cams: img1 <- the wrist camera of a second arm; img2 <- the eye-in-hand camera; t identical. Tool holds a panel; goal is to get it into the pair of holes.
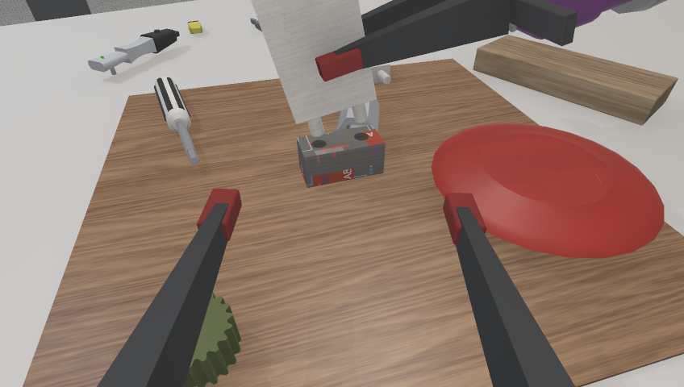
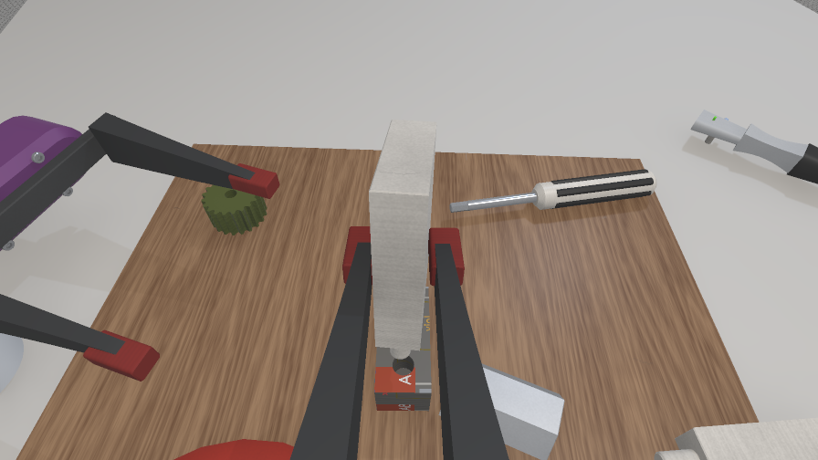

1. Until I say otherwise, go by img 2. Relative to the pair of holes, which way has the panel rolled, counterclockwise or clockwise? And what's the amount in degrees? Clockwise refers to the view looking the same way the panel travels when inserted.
clockwise, 5°
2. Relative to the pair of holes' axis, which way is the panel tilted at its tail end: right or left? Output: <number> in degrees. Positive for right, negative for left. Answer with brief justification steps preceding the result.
Leading end at [403, 325]
50 mm back along its center line: [405, 225]
If it were straight, that would be at [403, 249]
The difference has a component of 2.1 px right
At about 3.13 px/mm, that's 2.1 / 3.13 = 0.7 mm
Its tail end leans asin(0.7 / 50) = 1° that way, so its leading end points left
=> 1
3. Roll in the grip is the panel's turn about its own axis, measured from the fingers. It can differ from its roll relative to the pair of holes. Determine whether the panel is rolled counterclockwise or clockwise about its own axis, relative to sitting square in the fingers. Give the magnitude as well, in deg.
clockwise, 5°
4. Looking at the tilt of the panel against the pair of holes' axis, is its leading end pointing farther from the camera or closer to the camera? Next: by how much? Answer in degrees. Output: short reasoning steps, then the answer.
Leading end at [403, 325]
50 mm back along its center line: [405, 225]
If it were straight, that would be at [403, 249]
The difference has a component of 26.3 px farther from the camera
At about 2.43 px/mm, that's 26.3 / 2.43 = 10.8 mm
Its tail end leans asin(10.8 / 50) = 12° that way, so its leading end points closer to the camera
=> closer, 12°
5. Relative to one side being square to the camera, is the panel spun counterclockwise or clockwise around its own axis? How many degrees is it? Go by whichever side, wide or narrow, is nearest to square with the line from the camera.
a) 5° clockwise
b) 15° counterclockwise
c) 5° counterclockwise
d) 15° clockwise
a
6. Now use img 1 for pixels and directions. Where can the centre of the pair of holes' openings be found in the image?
[340, 140]
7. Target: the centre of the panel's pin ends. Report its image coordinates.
[340, 126]
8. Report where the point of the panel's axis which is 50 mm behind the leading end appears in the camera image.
[316, 40]
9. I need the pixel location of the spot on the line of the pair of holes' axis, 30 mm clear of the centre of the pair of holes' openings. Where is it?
[339, 91]
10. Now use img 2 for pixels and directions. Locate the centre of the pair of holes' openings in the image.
[403, 335]
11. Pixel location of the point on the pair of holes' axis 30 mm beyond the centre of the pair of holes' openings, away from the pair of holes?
[403, 297]
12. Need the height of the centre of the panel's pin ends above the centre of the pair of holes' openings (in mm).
8.7 mm
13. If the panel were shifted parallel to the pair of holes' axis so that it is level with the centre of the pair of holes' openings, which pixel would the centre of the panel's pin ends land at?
[403, 335]
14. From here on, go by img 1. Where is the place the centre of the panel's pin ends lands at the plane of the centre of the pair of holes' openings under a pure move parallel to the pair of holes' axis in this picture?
[340, 140]
